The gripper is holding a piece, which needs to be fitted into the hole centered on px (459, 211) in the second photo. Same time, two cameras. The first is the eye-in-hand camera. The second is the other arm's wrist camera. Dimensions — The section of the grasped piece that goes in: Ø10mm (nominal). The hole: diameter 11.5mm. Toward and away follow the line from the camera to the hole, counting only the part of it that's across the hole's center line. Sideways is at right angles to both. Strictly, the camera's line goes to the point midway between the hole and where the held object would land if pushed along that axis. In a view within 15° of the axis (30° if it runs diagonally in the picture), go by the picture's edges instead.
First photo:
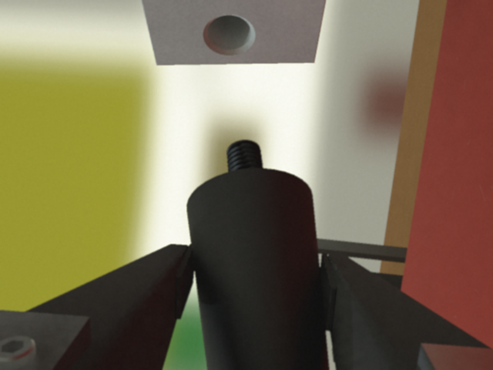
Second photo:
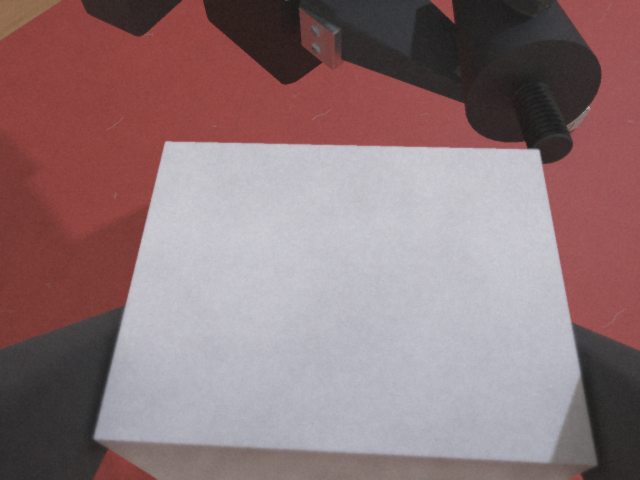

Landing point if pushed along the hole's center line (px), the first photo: (242, 95)
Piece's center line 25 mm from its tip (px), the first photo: (252, 226)
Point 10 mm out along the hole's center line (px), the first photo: (229, 64)
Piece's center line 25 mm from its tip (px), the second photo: (525, 79)
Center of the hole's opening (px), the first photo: (229, 36)
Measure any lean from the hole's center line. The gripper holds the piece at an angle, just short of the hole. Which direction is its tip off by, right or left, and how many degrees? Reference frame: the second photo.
Right, 6.2 degrees
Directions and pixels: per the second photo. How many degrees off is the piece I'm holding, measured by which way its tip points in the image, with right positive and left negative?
6.2°
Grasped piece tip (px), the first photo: (243, 149)
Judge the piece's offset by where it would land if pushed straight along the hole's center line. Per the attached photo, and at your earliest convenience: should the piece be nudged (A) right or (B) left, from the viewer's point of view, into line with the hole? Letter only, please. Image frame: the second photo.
B
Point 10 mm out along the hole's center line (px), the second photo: (455, 173)
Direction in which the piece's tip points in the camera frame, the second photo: [0.03, 0.82, -0.58]
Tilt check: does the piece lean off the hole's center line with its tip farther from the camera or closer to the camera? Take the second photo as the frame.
Closer
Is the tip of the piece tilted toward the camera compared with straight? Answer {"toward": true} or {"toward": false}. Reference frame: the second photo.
{"toward": true}
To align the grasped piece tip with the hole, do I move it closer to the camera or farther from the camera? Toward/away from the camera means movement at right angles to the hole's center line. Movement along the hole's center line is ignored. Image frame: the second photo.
Closer
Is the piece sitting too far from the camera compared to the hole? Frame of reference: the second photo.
Yes
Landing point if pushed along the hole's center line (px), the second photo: (566, 223)
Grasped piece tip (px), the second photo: (551, 150)
